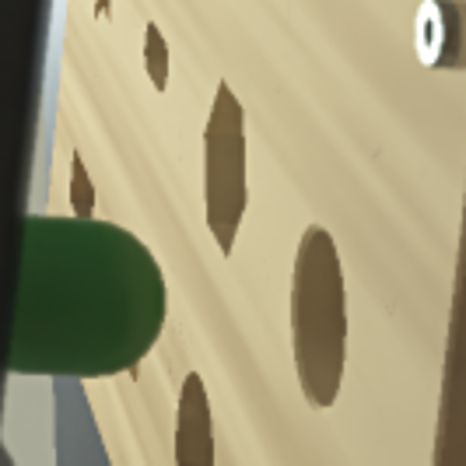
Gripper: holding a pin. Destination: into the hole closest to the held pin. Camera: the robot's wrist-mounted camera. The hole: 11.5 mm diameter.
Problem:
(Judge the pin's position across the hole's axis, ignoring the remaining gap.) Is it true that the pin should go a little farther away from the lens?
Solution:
Yes

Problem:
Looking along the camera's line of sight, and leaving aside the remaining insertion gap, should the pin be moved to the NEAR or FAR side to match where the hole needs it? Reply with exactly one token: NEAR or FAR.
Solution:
FAR

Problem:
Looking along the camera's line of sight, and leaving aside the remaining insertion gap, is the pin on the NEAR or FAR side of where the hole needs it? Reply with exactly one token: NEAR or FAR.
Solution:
NEAR
